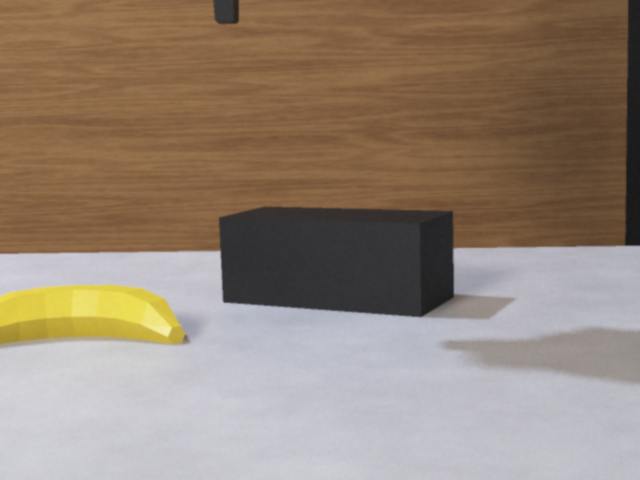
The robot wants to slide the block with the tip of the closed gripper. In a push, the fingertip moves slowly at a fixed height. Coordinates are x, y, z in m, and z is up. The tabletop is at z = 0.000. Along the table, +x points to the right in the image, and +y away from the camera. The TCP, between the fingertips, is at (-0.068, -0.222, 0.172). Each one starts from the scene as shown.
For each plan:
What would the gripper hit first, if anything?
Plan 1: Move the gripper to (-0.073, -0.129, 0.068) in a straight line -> Nothing
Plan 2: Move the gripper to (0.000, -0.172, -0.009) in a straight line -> The block
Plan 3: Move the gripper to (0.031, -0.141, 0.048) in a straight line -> The block
